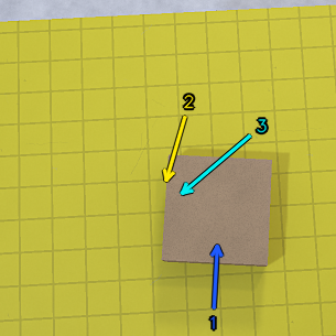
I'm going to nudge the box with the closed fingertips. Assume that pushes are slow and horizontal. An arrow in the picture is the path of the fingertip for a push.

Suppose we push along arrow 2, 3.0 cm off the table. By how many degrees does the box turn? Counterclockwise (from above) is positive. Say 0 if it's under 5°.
22
